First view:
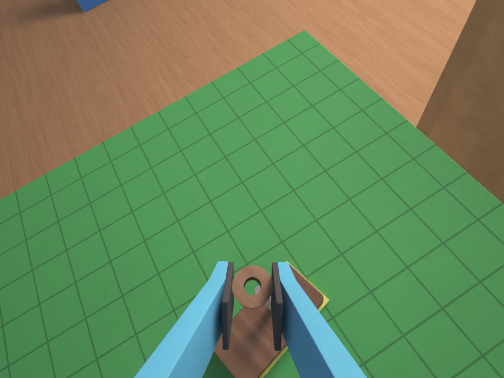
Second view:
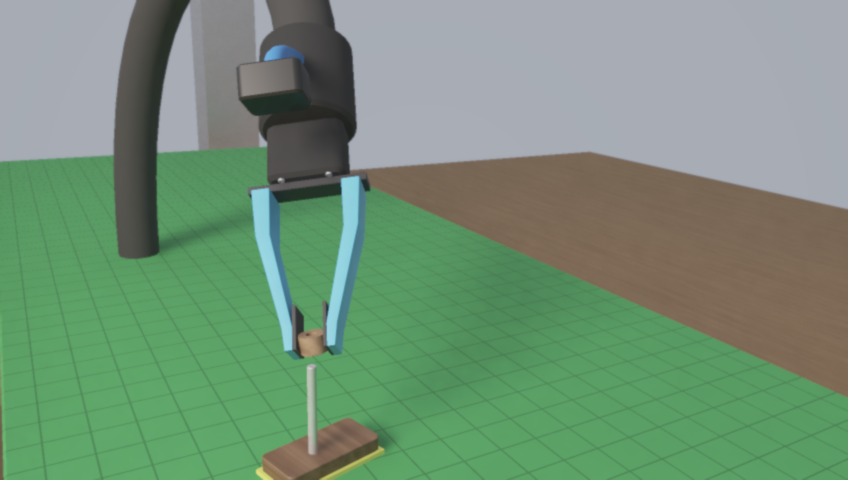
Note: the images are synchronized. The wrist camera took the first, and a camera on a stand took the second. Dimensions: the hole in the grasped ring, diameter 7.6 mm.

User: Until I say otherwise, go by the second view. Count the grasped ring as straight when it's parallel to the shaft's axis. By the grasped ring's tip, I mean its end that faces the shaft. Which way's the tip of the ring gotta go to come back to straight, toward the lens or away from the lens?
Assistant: Away

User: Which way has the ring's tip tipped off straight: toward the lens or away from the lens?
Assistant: Toward the lens, by 6°.

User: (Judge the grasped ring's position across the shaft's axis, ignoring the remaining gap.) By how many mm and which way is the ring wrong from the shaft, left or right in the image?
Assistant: 2.1 mm right

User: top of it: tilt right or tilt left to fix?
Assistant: right

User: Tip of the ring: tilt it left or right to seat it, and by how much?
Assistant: Left by 9°

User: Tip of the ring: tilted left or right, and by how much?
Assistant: Right by 9°
